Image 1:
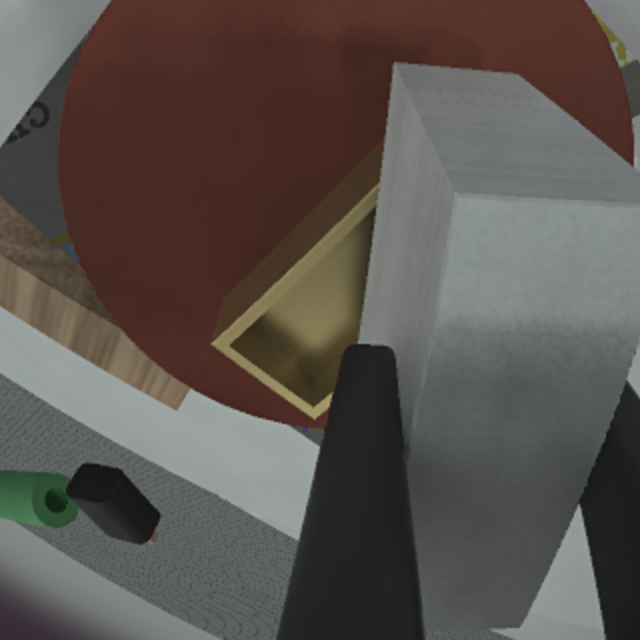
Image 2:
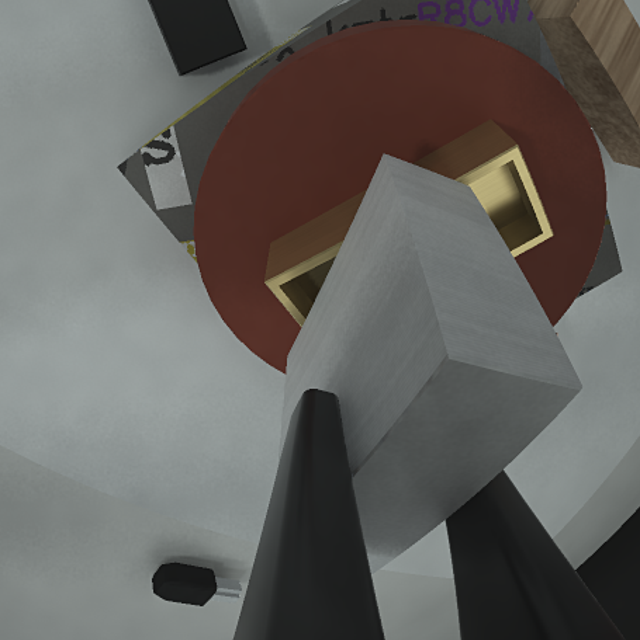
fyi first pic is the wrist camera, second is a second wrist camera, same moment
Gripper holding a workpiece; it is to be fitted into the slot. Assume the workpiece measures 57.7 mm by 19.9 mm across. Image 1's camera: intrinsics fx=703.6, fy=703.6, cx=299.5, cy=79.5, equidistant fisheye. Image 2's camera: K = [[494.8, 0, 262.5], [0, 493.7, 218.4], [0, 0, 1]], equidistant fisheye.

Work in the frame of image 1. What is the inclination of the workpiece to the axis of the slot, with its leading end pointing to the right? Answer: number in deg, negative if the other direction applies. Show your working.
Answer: Leading end at (431, 237)
50 mm back along its center line: (491, 433)
If it were straight, that would be at (491, 434)
The difference has a component of 0.5 px to the left
At about 9.62 px/mm, that's 0.5 / 9.62 = 0.1 mm
Its rear end leans asin(0.1 / 50) = 0° that way
Final answer: 0

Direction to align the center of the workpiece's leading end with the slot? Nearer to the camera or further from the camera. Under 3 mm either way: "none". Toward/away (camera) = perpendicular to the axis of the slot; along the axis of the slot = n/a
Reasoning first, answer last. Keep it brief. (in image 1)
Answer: Image 1: leading end at (431, 237), slot at (385, 276)
Image 2: leading end at (371, 280), slot at (413, 260)
Let g be the gap along the axis, d the offset away from image 1's camera, and s the offset to the right in image 1
s ≈ 9.1 mm
In image 1 it looks -5.2 mm out along the axis: 0.48 g + 0.88 d - 0.07 s = -5.2
In image 2 it looks 1.5 mm out along the axis: 0.57 g - 0.77 d - 0.3 s = 1.5
Solving: g = 0.2 mm, d = -5.3 mm
Final answer: further

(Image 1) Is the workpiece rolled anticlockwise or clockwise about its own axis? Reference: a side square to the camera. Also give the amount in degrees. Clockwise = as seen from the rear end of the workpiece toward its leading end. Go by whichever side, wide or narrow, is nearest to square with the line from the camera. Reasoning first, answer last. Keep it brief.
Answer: Across its leading end, its midline runs from (372, 233) to (489, 241)
Square to the camera, that would run from (375, 255) to (488, 219)
So it's rolled about 24° clockwise
Final answer: clockwise, 24 degrees

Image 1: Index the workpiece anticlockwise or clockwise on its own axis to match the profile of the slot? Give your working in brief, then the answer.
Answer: Across its leading end, its midline runs from (372, 233) to (489, 241)
Matched to the slot, that would run from (389, 201) to (471, 272)
So it's rolled about 37° anticlockwise
Final answer: clockwise

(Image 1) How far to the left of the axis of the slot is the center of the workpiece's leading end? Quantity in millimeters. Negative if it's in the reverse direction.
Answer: -9.1

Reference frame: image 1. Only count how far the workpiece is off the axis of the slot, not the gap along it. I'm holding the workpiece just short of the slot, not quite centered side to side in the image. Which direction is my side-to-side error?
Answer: Rightward.
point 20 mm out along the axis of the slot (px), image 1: (394, 340)
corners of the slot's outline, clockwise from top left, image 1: (228, 345), (466, 114), (549, 194), (313, 407)
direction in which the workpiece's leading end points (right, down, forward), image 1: [0.04, -0.21, 0.98]
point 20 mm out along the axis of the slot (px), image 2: (429, 318)
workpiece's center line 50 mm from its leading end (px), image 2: (394, 471)
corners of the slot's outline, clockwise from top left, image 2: (278, 285), (512, 159), (543, 233), (325, 343)
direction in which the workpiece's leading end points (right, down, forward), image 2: [0.10, -0.47, 0.88]
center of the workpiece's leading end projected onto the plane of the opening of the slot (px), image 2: (371, 280)
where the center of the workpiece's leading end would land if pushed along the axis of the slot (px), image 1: (431, 237)
